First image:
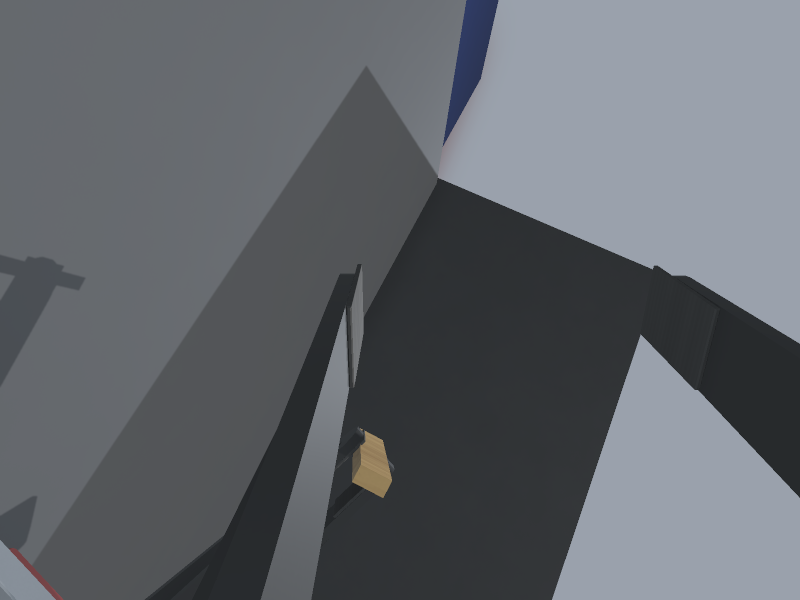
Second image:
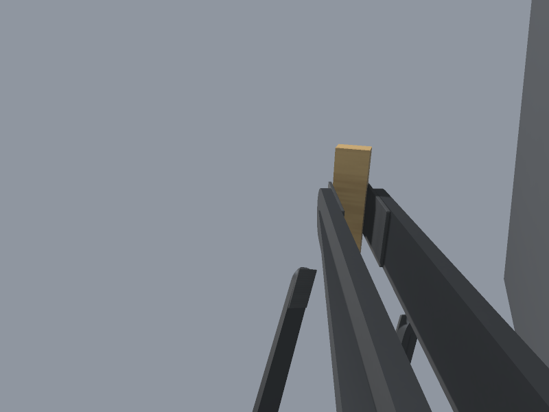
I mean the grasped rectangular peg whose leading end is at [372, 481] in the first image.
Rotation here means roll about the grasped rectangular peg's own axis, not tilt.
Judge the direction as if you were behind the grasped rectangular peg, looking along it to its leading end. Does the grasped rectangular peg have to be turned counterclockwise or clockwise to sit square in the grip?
Counterclockwise
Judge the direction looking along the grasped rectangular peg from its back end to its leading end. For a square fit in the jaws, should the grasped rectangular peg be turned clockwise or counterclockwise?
Counterclockwise
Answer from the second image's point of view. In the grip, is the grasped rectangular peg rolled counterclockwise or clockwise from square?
Clockwise
